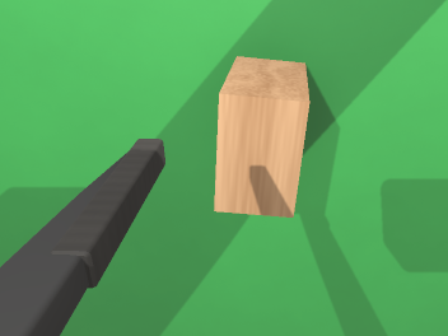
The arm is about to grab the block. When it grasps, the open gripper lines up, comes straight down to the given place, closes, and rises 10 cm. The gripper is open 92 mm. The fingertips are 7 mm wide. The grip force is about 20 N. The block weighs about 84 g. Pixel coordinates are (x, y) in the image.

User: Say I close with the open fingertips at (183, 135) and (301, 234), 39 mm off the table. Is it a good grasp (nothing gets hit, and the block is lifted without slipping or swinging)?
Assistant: No
